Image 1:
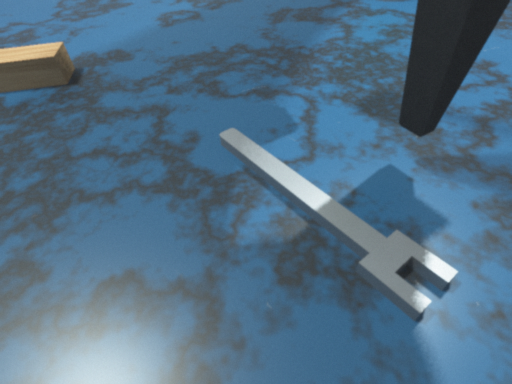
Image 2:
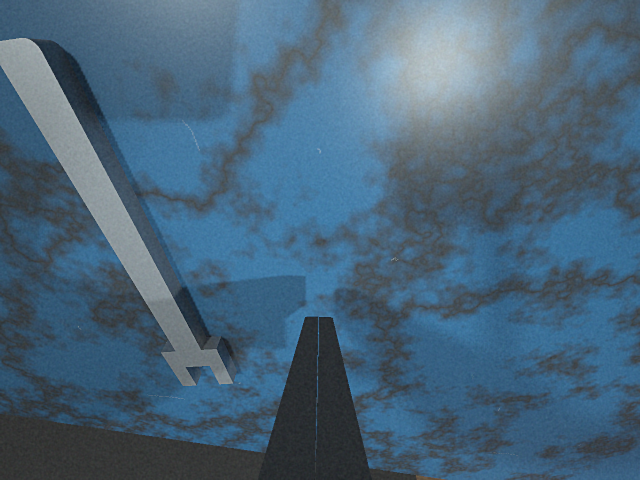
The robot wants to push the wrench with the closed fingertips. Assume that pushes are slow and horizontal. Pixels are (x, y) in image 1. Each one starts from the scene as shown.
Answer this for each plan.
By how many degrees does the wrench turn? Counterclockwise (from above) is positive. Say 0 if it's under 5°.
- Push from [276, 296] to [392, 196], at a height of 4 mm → 31
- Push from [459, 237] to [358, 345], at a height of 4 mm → -34
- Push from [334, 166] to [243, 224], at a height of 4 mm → 36
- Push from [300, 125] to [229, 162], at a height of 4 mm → 17
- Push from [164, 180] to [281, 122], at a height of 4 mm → -27
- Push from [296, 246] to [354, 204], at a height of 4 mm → 18
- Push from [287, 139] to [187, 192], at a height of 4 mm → 37
